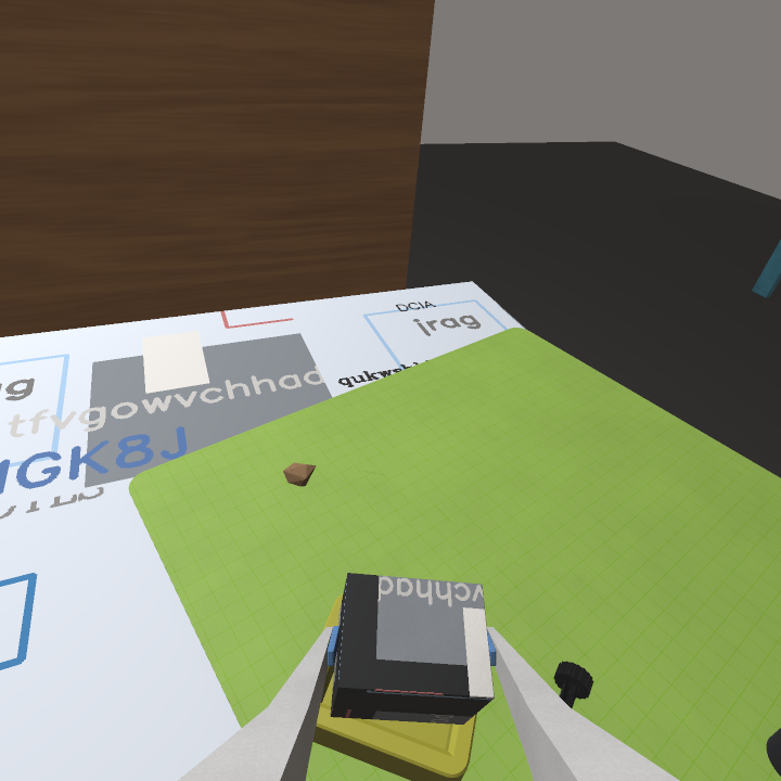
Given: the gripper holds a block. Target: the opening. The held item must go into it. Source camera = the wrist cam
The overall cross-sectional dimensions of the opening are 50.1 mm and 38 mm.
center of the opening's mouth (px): (396, 670)
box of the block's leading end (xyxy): [330, 613, 463, 724]
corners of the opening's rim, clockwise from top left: (352, 606), (468, 645), (448, 748), (316, 698)
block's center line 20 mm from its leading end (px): (407, 649)
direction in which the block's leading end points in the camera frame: [-0.15, 0.68, 0.72]
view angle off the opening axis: 24°
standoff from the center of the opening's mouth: 4.4 mm
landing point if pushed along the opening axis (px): (397, 671)
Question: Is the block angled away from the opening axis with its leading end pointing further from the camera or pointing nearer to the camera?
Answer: further
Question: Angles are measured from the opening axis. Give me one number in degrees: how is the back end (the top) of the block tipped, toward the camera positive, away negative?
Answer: +7°
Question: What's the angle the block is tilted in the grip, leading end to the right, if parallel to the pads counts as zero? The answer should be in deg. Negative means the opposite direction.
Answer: -8
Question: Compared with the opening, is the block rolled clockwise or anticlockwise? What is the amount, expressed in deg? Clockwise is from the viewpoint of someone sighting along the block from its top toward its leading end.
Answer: 17° anticlockwise
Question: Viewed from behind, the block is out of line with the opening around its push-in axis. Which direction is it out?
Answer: Counterclockwise
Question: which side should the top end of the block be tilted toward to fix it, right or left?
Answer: left
